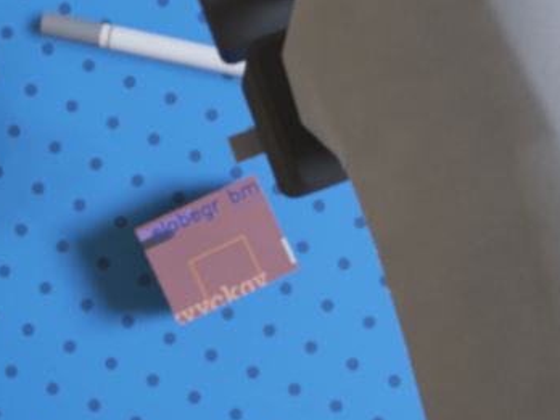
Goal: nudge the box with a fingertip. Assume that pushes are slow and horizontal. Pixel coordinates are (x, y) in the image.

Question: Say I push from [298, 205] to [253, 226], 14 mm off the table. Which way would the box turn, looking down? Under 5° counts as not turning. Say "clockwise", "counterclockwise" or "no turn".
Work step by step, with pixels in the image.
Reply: In the image, it goes mostly left.
The center of mass is at [216, 247].
The push's line passes through the center of mass.
Pushing left, through the center of mass, slides it with almost no turn.
Answer: no turn
